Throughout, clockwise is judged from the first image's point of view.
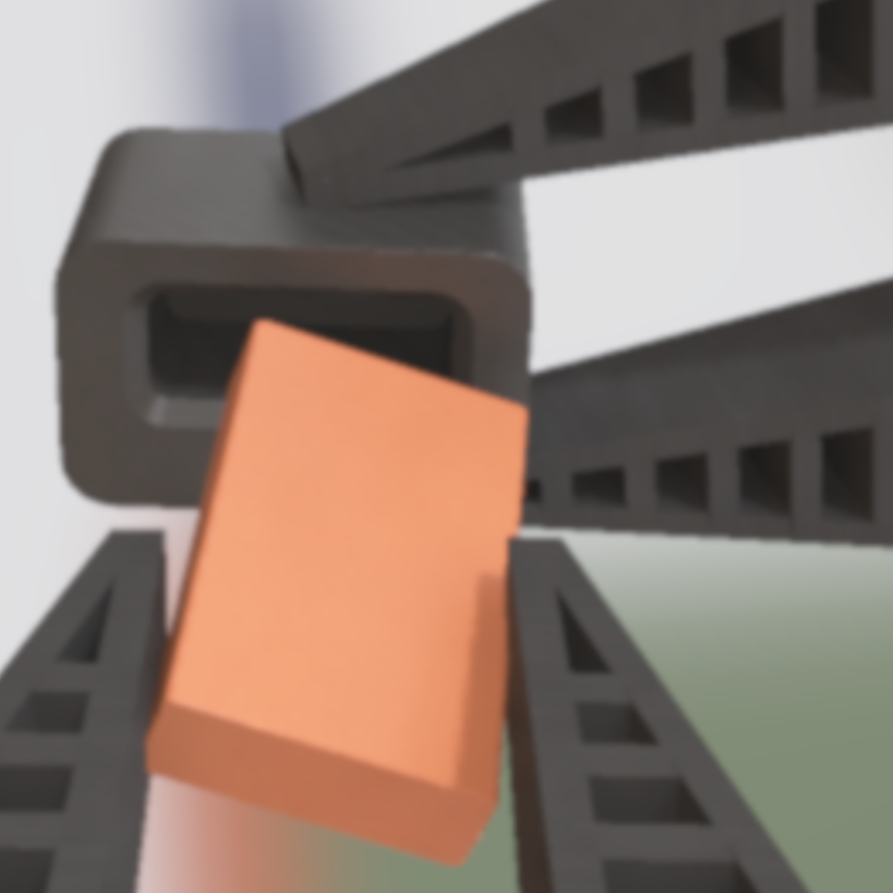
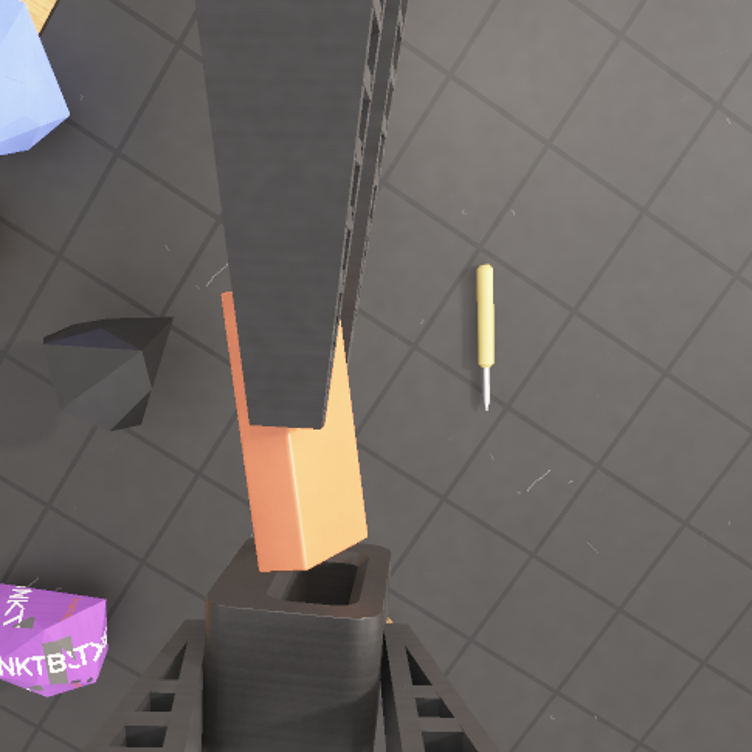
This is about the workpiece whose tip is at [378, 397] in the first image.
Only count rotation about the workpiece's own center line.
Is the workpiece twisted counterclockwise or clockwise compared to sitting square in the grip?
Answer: Clockwise
